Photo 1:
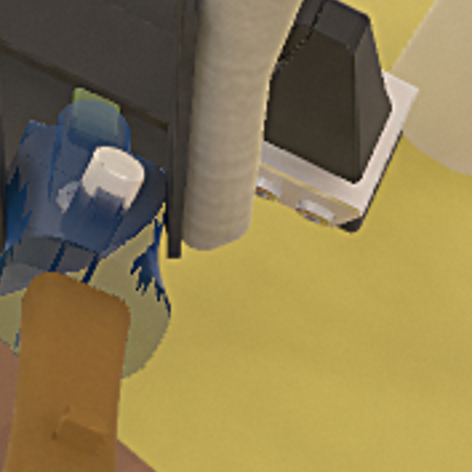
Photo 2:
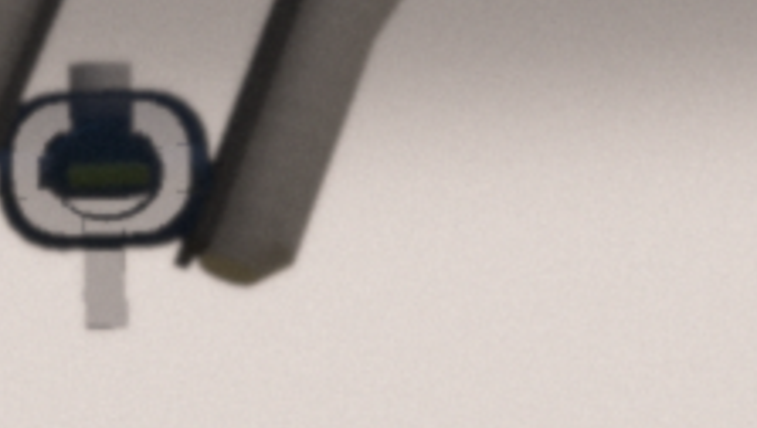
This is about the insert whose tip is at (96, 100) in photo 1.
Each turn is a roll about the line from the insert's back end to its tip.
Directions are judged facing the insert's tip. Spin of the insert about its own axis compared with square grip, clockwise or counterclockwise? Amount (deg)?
counterclockwise, 24.7°

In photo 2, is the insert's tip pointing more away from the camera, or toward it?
toward
